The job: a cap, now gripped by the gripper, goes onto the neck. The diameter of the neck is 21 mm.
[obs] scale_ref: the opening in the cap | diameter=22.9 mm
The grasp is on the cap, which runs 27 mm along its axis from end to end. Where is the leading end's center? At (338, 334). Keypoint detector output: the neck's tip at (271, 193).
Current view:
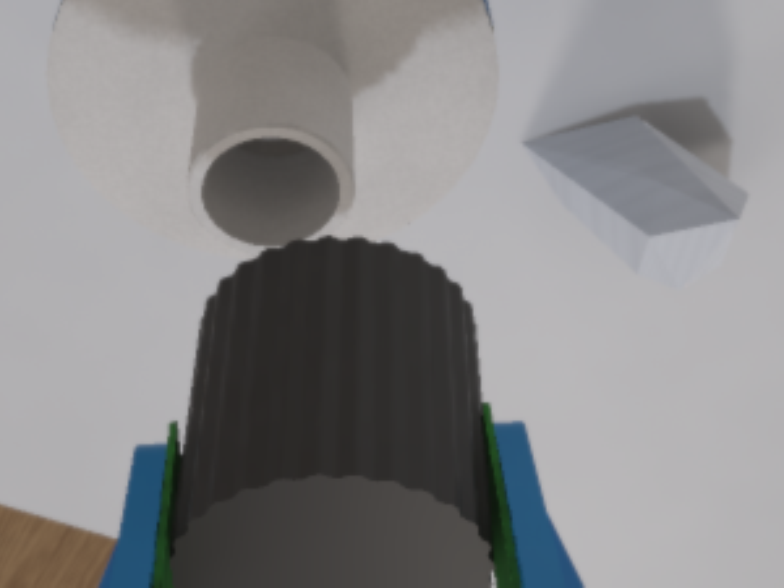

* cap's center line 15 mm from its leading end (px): (335, 458)
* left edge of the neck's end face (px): (189, 193)
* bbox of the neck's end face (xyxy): [189, 127, 351, 255]
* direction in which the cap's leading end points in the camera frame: [-0.03, -0.56, 0.83]
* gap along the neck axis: 30 mm
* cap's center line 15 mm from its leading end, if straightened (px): (340, 449)
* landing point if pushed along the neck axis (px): (335, 156)
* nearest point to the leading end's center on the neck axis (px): (262, 375)
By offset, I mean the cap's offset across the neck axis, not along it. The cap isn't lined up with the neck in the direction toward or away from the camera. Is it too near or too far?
Too near
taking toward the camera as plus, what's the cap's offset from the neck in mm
+6 mm
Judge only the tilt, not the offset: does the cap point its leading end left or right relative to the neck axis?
right
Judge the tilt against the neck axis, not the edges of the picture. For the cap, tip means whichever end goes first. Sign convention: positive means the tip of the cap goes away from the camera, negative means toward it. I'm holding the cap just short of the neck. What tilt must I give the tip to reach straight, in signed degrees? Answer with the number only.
5
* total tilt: 5 deg
